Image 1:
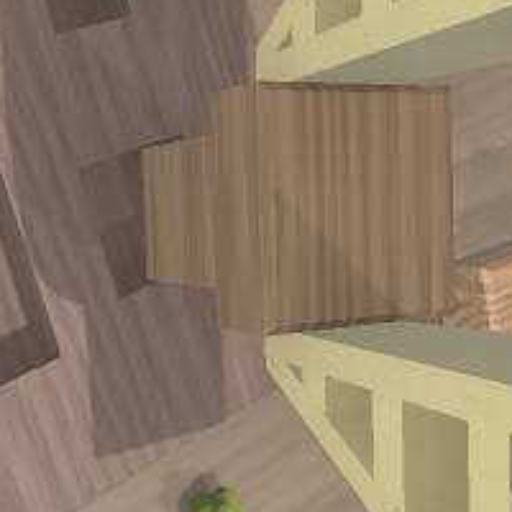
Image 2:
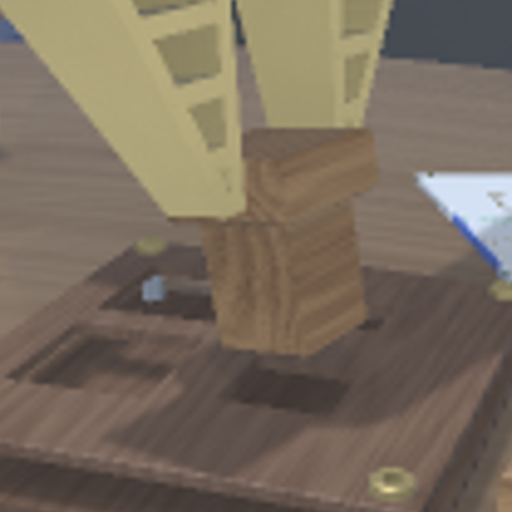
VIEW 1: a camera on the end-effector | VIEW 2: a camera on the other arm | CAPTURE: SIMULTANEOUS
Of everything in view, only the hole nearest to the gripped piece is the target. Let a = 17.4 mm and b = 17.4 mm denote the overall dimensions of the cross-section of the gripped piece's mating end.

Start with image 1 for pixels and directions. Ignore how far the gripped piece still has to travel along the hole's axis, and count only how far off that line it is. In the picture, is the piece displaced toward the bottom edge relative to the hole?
Yes

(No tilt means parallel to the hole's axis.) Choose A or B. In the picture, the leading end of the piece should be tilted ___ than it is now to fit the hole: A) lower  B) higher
A

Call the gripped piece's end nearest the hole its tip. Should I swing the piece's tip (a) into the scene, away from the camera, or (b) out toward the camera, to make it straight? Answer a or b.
b

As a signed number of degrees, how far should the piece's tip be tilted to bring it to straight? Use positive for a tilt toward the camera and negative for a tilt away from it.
+9°

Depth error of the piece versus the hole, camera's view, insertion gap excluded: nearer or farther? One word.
farther

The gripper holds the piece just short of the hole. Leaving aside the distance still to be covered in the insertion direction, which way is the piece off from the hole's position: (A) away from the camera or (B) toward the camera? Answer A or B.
A

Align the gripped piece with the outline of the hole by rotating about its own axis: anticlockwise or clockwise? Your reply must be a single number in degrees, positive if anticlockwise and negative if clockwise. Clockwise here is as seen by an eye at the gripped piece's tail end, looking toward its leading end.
+16

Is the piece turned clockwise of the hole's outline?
Yes.
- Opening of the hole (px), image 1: (151, 213)
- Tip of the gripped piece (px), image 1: (200, 212)
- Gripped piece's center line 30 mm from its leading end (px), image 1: (351, 205)
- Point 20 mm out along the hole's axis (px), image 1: (245, 201)
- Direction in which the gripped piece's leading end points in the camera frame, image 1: [-0.37, -0.03, 0.93]
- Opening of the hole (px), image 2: (291, 384)
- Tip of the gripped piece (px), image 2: (295, 332)
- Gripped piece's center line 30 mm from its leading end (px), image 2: (267, 158)
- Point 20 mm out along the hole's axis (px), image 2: (292, 274)
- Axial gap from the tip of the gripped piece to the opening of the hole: 1.00 cm
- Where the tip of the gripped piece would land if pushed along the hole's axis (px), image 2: (294, 386)
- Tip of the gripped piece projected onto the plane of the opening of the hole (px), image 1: (157, 217)

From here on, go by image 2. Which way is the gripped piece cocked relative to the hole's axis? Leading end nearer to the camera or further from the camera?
Nearer
